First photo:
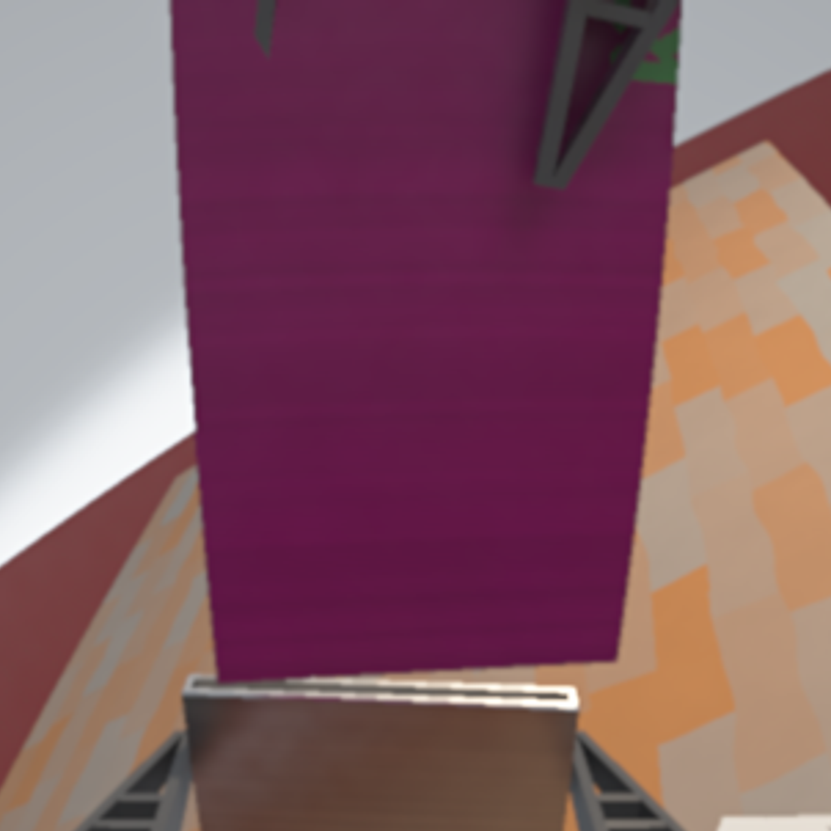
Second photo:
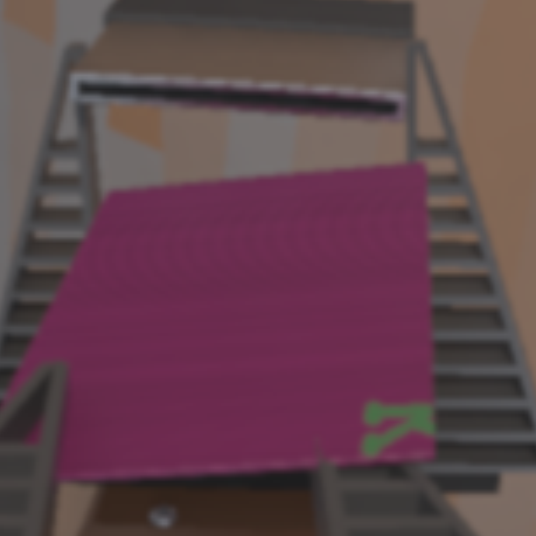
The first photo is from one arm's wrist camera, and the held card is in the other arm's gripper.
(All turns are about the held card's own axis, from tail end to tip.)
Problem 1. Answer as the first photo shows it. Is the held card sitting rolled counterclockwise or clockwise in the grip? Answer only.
counterclockwise
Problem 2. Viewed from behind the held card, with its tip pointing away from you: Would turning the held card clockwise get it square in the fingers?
yes
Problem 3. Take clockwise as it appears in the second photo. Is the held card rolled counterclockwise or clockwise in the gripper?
counterclockwise
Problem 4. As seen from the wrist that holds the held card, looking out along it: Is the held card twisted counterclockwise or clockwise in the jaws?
counterclockwise
